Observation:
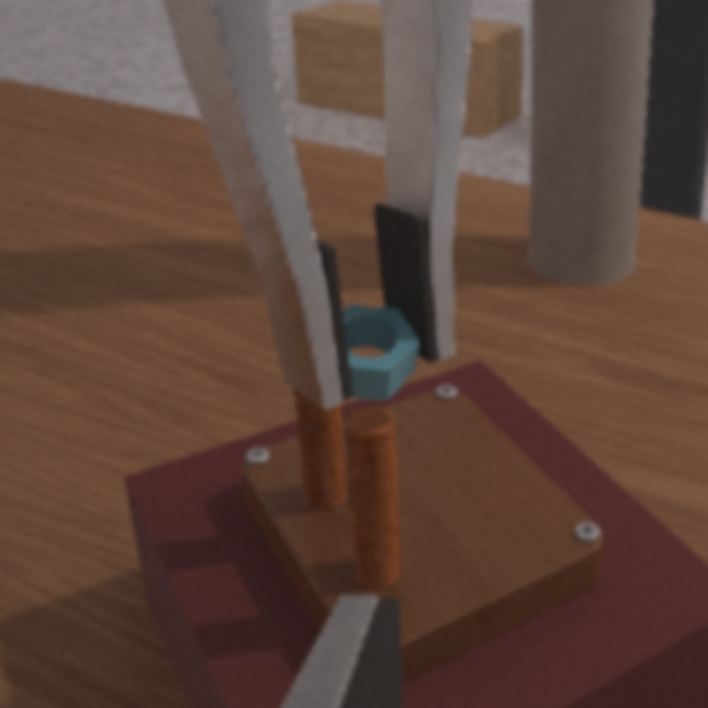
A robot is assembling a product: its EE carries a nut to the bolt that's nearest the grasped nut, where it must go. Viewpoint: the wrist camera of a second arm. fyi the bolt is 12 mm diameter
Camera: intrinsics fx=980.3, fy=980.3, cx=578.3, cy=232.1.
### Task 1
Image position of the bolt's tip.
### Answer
[369, 419]

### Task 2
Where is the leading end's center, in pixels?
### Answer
[366, 367]

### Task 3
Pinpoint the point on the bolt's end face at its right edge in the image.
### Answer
[394, 417]

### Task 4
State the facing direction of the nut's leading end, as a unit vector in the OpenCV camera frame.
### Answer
[-0.21, 0.76, 0.62]

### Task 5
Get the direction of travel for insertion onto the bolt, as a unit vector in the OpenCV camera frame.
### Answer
[-0.04, 0.91, 0.42]

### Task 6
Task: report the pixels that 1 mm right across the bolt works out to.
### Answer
4.3

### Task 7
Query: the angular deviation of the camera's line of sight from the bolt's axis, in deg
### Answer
55°

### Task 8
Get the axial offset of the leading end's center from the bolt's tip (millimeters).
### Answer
14.5 mm

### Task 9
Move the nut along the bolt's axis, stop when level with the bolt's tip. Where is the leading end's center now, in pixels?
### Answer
[368, 419]

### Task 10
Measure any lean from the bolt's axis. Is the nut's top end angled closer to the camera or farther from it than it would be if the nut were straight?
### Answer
It's angled closer to the camera.

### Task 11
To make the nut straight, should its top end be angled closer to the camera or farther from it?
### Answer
It should be angled farther from the camera.
